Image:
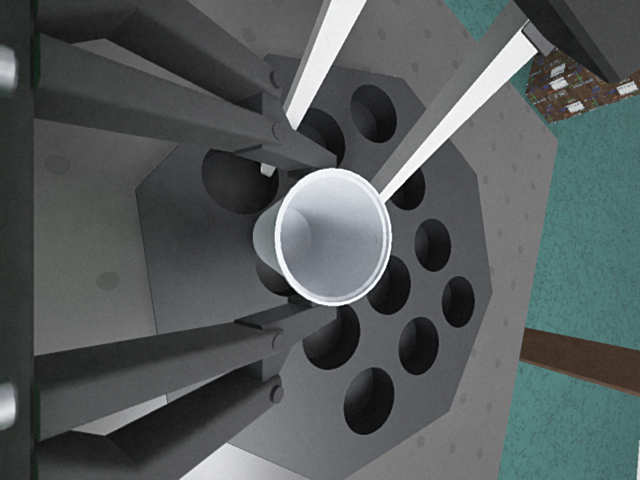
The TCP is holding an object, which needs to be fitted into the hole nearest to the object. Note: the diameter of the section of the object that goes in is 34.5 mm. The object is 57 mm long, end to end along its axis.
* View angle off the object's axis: 21.3°
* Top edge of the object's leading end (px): (283, 205)
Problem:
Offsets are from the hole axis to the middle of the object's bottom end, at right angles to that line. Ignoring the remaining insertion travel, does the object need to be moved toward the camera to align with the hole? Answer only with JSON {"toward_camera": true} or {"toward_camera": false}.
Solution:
{"toward_camera": false}
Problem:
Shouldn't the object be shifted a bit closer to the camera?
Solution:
No
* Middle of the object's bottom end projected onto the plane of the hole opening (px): (279, 237)
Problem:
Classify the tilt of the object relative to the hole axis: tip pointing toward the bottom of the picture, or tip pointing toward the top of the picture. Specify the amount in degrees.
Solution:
3.1° up
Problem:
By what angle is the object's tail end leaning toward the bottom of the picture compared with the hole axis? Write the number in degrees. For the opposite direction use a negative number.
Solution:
3.1
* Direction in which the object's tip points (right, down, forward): [-0.47, 0.00, 0.88]
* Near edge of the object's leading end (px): (252, 237)
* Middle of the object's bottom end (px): (283, 237)
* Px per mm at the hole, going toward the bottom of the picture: 1.7
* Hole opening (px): (290, 260)
